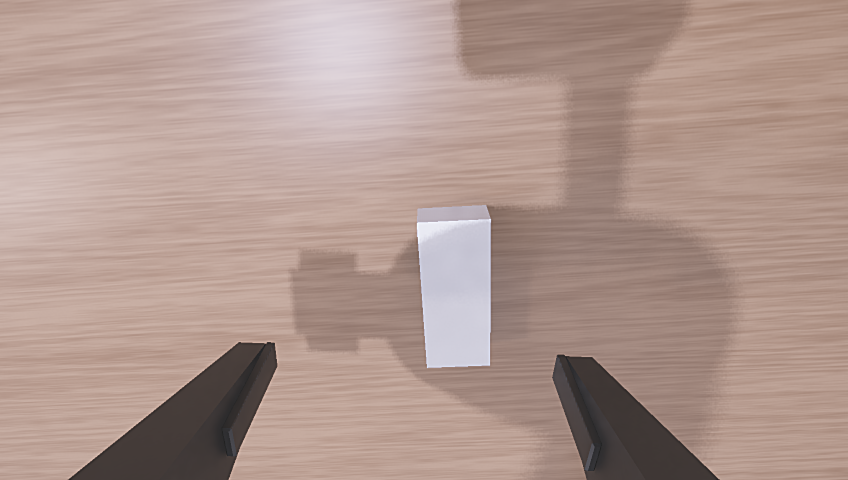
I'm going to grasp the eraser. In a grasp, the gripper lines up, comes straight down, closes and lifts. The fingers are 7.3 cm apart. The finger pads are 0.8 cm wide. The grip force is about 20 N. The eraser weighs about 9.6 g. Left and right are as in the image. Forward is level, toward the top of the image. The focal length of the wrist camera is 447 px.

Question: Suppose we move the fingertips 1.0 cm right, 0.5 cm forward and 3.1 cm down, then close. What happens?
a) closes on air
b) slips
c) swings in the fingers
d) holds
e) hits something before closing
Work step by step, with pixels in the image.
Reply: Open fingertips: (336, 279) and (562, 289)
Their height above the table: 0.2 cm
Way in: clear.
The fingers overlap it by 0.9 cm from their tips.
Width at the pads: 2.0 cm
Once gripped, the pads press on it about 5° from head-on.
Weight: about 9.6 g
Center of mass: (455, 289), 0.0 cm horizontally from the middle of where it's gripped
The pads can hold that.
Answer: d

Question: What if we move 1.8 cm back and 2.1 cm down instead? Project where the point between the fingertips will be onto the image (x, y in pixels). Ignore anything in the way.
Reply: (418, 362)

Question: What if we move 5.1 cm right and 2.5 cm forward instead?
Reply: (627, 276)
